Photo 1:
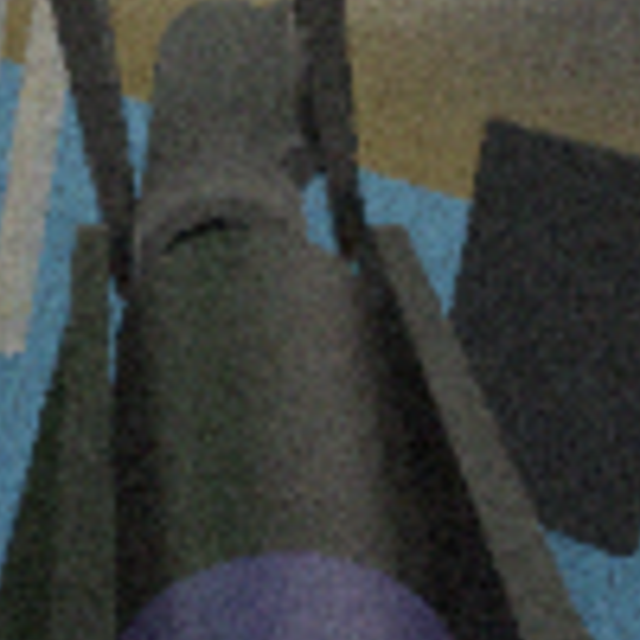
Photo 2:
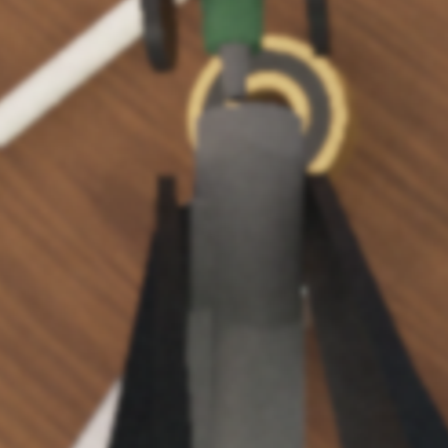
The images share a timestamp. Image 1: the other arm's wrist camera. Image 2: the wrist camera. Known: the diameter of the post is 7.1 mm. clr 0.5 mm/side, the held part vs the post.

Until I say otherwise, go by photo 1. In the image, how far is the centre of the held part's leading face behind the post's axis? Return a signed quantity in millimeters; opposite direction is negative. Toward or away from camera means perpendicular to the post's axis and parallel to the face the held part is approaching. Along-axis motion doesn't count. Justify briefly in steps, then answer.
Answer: Photo 1: leading end at [220, 278], post at [238, 254]
Photo 2: leading end at [249, 117], post at [236, 99]
Let g be the gap along the axis, d the offset away from photo 1's camera, and s the offset to the right in photo 1
s ≈ -1.3 mm
In photo 1 it looks -1.3 mm out along the axis: 0.38 g - 0.93 d - 0.01 s = -1.3
In photo 2 it looks 1.9 mm out along the axis: 0.96 g + 0.3 d = 1.9
Solving: g = 1.4 mm, d = 2.0 mm
=> 2.0

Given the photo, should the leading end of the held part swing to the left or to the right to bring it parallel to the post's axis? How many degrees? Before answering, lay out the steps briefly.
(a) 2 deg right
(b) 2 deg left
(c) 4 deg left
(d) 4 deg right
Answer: Leading end at [220, 278]
30 mm back along its center line: [222, 132]
If it were straight, that would be at [208, 125]
The difference has a component of 13.9 px to the right
At about 13.19 px/mm, that's 13.9 / 13.19 = 1.1 mm
Its back end leans asin(1.1 / 30) = 2° that way, so its leading end points to the left
=> a

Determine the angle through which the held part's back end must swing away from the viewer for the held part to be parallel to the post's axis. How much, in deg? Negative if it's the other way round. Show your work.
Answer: Leading end at [220, 278]
30 mm back along its center line: [222, 132]
If it were straight, that would be at [208, 125]
The difference has a component of 8.6 px away from the viewer
At about 12.47 px/mm, that's 8.6 / 12.47 = 0.7 mm
Its back end leans asin(0.7 / 30) = 1° that way, so its leading end points toward the viewer
=> -1
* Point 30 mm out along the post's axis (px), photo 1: [223, 103]
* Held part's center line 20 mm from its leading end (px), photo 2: [248, 308]
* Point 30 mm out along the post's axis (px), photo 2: [243, 391]
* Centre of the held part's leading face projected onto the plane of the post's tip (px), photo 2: [248, 104]
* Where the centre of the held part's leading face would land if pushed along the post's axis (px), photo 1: [220, 286]

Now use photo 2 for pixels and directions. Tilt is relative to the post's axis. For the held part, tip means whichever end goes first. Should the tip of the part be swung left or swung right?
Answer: It should be swung left.
